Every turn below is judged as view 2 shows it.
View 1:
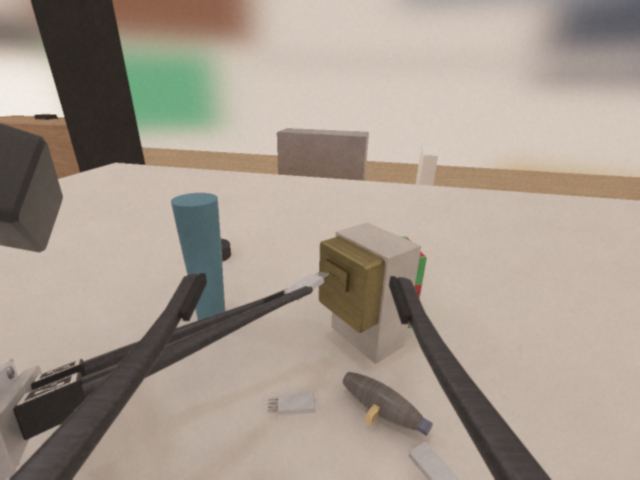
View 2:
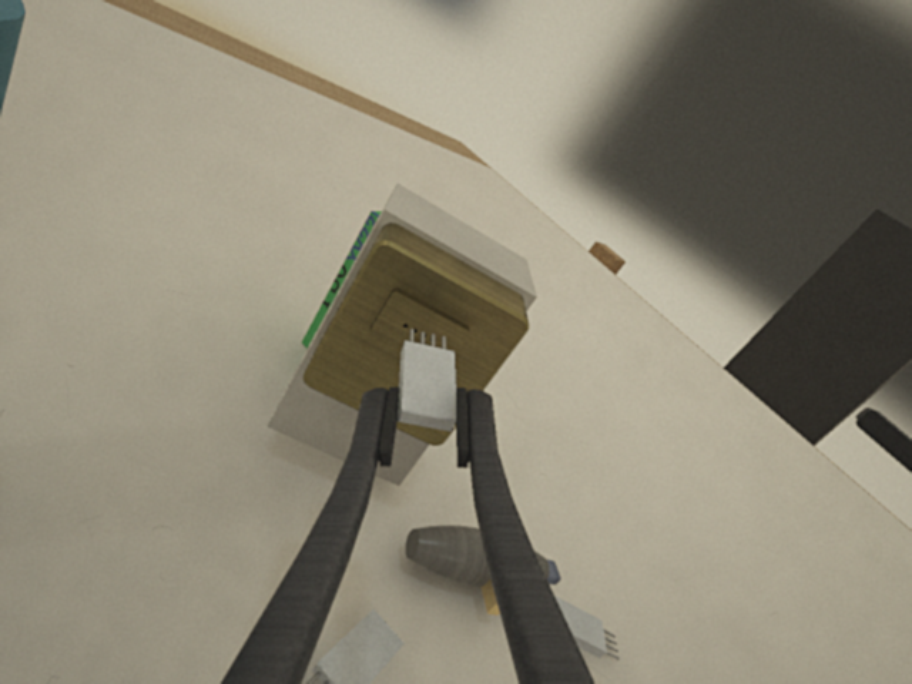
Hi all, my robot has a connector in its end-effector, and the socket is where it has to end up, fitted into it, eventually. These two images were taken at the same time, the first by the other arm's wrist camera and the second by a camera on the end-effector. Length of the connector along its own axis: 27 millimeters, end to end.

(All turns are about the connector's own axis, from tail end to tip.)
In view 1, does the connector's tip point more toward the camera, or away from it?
Away

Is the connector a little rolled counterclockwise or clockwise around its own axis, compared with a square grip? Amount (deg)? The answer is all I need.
17° clockwise
